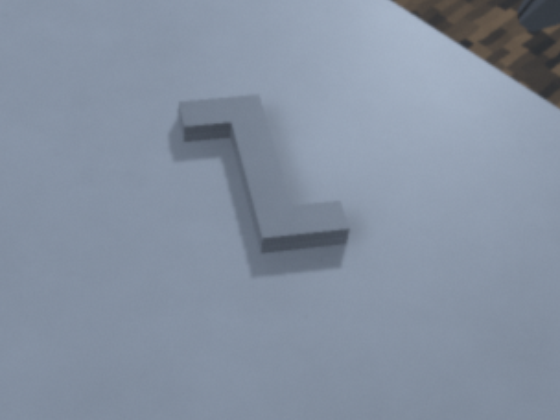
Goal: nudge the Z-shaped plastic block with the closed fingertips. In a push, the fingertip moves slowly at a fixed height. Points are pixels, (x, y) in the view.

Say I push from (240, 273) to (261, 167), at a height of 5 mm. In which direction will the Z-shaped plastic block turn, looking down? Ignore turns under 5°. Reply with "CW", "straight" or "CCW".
CCW
